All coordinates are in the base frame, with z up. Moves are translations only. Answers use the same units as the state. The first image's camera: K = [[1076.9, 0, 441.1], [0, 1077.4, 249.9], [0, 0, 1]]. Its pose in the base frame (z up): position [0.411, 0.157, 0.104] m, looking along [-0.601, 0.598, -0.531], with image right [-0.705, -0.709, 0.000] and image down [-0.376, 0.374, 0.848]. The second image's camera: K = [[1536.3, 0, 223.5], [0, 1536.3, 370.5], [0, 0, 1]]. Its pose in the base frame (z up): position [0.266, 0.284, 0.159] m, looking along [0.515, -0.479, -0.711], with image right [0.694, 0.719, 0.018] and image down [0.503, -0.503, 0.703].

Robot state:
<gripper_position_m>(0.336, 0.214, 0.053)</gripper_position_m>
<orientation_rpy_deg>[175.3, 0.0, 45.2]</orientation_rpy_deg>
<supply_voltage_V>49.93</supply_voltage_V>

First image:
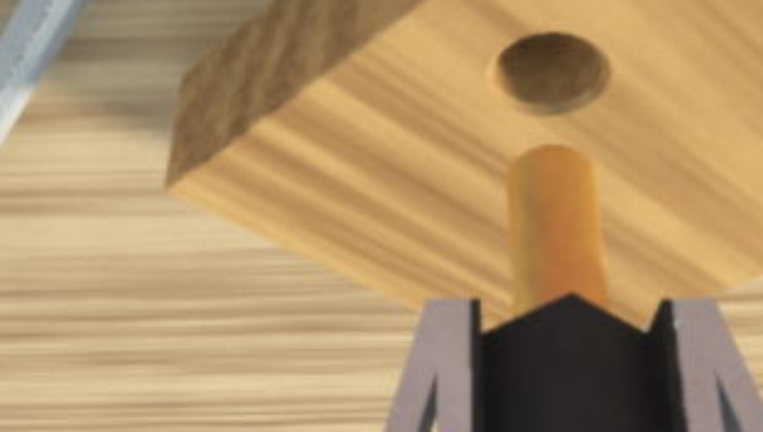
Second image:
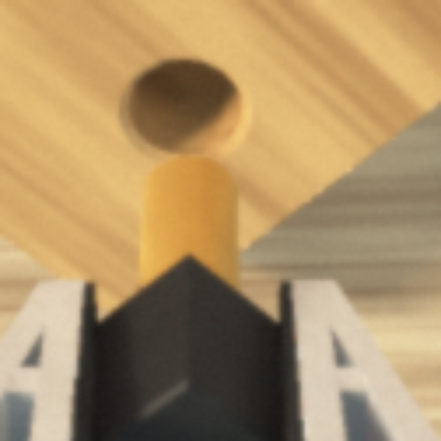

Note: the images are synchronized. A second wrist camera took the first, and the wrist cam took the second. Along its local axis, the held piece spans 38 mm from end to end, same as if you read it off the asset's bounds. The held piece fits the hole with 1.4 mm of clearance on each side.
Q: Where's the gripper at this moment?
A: (0.336, 0.214, 0.053)
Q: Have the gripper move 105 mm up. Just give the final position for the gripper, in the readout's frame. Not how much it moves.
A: (0.336, 0.214, 0.158)
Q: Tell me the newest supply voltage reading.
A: 49.93 V
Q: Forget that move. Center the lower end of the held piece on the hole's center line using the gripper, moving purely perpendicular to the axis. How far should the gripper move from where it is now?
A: (0.000, 0.000, 0.000)
